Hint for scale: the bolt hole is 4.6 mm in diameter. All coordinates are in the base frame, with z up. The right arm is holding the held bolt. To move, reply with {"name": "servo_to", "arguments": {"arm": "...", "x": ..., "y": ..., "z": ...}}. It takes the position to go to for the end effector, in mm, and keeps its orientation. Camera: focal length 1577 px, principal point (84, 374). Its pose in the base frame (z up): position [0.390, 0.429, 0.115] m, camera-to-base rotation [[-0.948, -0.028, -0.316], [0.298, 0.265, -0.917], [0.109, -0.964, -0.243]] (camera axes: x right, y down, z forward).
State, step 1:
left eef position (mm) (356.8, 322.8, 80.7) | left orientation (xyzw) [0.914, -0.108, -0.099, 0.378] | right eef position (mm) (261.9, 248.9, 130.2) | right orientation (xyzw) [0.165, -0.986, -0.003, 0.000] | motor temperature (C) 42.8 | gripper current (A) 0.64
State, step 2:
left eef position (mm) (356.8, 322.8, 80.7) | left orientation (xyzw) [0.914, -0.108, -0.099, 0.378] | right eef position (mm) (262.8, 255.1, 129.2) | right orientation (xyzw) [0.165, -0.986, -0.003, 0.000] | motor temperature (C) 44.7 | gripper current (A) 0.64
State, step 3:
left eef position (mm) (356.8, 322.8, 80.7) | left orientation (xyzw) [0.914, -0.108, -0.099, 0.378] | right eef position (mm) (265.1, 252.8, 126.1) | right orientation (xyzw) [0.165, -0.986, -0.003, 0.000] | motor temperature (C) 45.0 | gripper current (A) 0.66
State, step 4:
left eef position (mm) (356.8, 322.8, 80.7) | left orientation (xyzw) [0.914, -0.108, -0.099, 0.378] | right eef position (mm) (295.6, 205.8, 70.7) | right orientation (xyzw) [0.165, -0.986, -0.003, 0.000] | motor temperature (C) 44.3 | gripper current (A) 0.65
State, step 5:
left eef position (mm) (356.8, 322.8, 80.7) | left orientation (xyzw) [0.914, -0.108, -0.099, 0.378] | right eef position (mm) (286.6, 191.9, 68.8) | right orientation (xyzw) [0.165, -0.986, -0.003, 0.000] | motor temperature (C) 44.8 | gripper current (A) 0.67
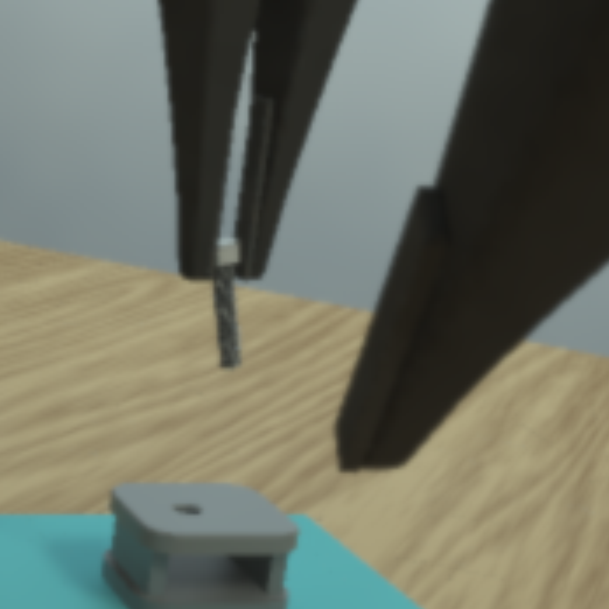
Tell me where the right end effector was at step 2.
(262.8, 255.1, 129.2)
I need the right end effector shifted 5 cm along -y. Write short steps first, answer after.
Now at (286.6, 191.9, 68.8)
Move by (0.0, -50.0, 0.0)
x: 286.6 + 0.0 = 286.6
y: 191.9 - 50.0 = 141.9
z: 68.8 + 0.0 = 68.8
So: {"name": "servo_to", "arguments": {"arm": "right", "x": 286.6, "y": 141.9, "z": 68.8}}
